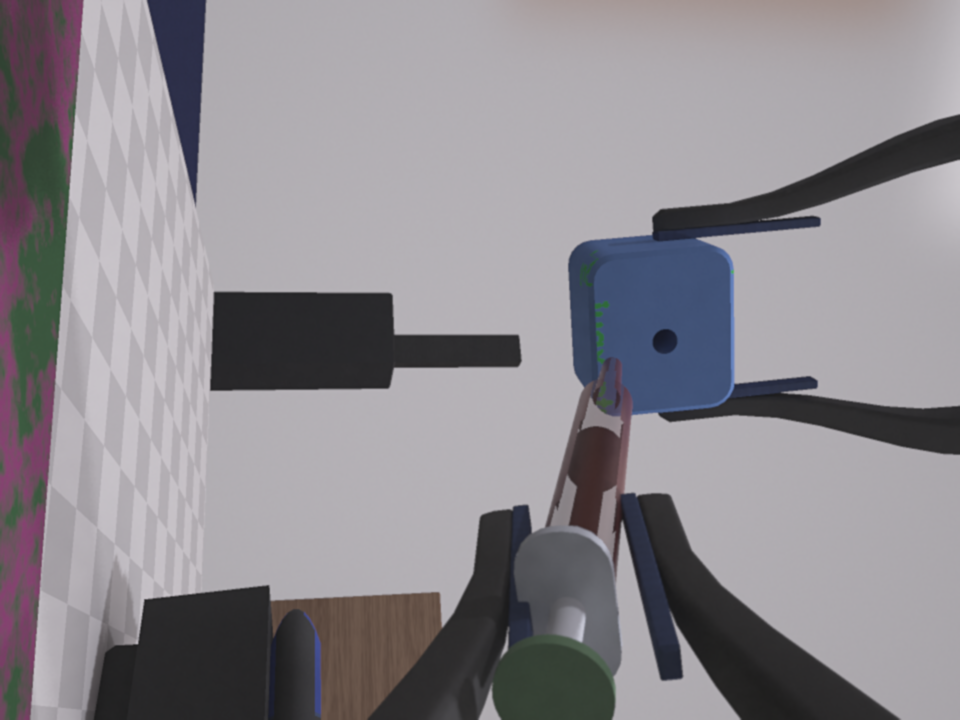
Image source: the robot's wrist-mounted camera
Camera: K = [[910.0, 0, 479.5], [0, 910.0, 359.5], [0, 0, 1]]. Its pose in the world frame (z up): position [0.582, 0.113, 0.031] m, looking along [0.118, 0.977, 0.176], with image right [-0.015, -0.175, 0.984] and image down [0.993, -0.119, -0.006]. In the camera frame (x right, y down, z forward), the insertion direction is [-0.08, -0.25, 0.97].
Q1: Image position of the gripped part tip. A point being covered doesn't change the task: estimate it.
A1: (612, 366)
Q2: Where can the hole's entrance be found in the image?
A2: (665, 341)
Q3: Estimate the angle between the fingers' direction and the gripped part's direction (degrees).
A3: 8
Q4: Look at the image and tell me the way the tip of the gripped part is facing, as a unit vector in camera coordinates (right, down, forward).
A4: [0.19, -0.28, 0.94]
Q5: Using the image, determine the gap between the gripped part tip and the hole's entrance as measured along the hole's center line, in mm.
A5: 6.2
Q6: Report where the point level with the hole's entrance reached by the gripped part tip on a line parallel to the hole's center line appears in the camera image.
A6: (605, 359)
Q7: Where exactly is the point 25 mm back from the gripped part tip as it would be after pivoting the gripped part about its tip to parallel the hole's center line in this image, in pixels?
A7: (642, 401)
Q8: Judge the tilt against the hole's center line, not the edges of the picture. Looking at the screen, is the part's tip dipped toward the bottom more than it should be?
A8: No
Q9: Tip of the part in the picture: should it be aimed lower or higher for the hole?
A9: lower
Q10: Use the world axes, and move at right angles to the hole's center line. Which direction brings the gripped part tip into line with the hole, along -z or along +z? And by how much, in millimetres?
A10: 12.6 mm +z
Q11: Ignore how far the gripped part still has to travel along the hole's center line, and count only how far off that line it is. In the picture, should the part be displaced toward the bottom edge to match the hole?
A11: No
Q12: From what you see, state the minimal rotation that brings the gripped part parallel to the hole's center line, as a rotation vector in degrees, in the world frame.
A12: [-15, -2, -3]
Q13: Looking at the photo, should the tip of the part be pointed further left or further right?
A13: It should be pointed further left.
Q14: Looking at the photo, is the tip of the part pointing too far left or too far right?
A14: It's pointing too far right.
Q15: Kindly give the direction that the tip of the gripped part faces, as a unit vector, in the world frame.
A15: [-0.17, 0.92, 0.35]
